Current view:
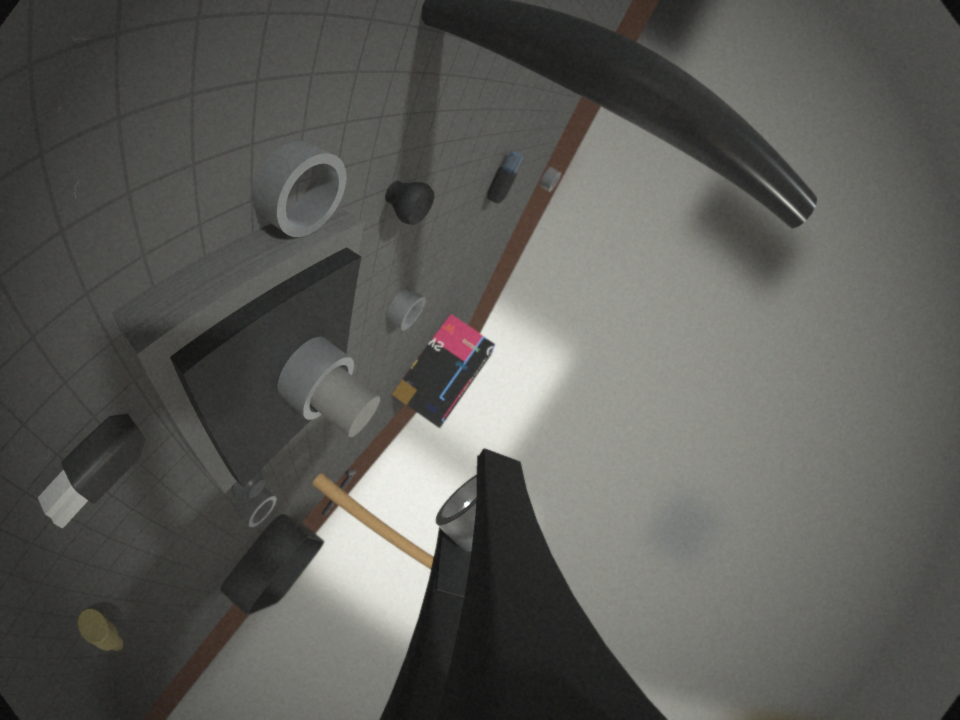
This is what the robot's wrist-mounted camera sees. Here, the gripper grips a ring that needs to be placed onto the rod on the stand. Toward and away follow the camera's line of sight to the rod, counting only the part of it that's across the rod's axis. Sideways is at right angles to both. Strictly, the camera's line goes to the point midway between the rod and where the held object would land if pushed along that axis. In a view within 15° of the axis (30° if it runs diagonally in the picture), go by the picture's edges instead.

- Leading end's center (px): [464, 495]
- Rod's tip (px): [364, 417]
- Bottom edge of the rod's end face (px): [349, 437]
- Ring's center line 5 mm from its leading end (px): [474, 505]
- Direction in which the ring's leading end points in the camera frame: [-0.65, -0.76, -0.03]
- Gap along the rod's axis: 44.4 mm
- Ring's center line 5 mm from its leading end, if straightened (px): [476, 503]
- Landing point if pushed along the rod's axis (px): [361, 421]

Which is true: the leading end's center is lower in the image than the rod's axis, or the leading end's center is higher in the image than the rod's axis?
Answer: Lower

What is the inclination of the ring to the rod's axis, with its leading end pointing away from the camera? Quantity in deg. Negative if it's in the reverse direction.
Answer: -11

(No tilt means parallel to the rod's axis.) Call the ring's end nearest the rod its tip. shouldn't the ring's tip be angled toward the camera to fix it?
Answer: no

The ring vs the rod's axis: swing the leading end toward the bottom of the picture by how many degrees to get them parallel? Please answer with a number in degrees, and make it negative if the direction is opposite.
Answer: 12

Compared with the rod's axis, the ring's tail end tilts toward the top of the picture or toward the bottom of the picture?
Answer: Down
